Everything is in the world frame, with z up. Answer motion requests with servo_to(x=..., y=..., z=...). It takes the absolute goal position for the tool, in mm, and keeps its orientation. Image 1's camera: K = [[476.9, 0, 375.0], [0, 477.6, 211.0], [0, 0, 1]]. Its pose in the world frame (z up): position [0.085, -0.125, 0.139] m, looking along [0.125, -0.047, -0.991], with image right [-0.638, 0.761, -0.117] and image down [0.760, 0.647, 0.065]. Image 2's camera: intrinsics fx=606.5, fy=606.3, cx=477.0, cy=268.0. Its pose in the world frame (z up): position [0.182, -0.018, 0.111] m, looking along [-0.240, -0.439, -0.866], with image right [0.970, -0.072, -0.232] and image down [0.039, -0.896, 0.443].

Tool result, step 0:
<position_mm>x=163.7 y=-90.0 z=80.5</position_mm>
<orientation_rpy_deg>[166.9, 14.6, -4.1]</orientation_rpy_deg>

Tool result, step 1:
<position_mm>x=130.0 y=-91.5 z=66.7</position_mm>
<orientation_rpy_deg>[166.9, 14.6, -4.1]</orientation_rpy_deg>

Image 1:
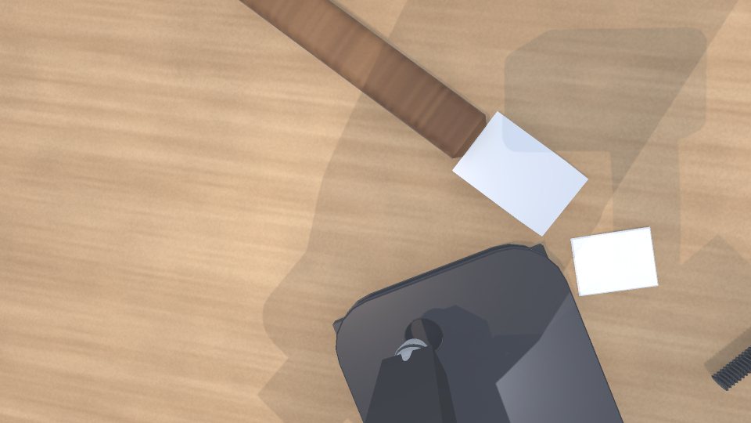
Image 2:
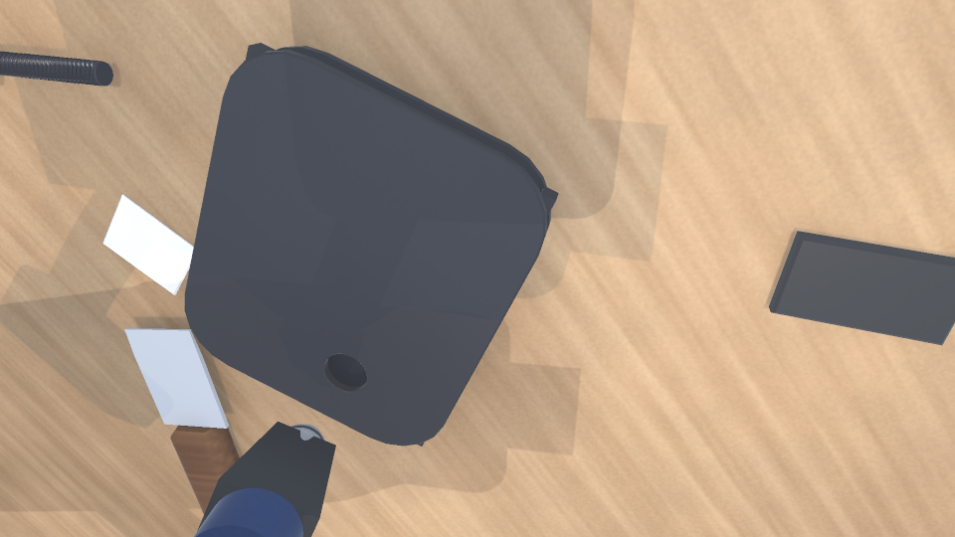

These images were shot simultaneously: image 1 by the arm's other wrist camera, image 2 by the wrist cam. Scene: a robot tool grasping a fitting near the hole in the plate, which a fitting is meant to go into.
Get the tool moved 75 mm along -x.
servo_to(x=55.0, y=-91.5, z=66.7)
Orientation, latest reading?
[166.9, 14.6, -4.1]
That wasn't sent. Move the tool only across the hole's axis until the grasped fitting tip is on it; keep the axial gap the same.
servo_to(x=131.1, y=-88.0, z=66.7)
